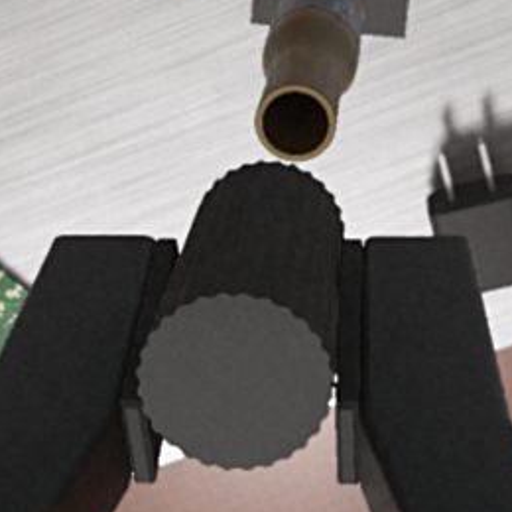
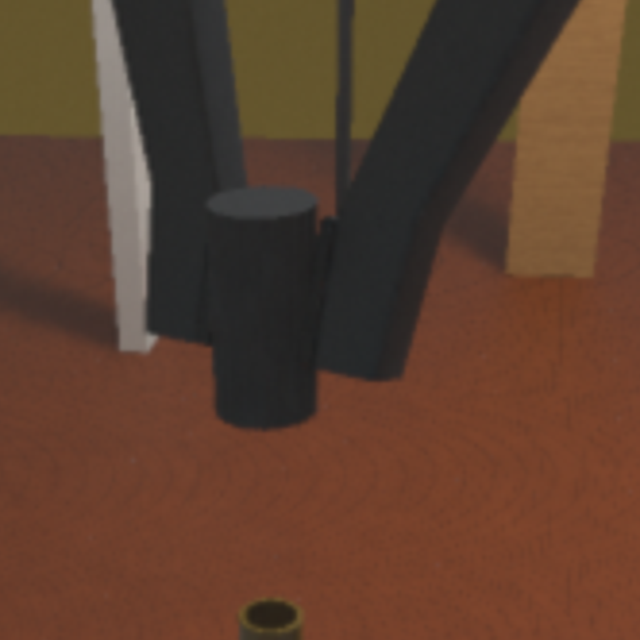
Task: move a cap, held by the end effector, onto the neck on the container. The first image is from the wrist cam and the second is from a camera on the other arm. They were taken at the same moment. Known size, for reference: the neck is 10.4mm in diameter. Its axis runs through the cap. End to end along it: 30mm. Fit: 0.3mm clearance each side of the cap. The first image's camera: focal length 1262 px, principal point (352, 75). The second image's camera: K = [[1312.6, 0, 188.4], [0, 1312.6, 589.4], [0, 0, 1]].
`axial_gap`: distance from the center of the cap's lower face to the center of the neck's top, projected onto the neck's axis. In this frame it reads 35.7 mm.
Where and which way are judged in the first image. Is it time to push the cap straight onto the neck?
Yes. It's lined up and straight, so push it straight on.
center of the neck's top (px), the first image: (295, 123)
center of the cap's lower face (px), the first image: (269, 231)
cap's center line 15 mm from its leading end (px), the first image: (254, 298)
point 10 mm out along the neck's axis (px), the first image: (289, 149)
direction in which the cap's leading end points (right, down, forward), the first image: [0.02, -0.27, 0.96]
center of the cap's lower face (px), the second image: (266, 408)
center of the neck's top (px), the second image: (270, 614)
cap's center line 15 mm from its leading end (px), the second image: (264, 308)
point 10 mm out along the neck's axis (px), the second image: (269, 560)
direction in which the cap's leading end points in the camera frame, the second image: [0.05, 0.84, 0.53]
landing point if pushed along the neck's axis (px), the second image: (269, 615)
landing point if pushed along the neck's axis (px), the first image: (295, 121)
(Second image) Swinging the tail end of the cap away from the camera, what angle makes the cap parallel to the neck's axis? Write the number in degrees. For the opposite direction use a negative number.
0
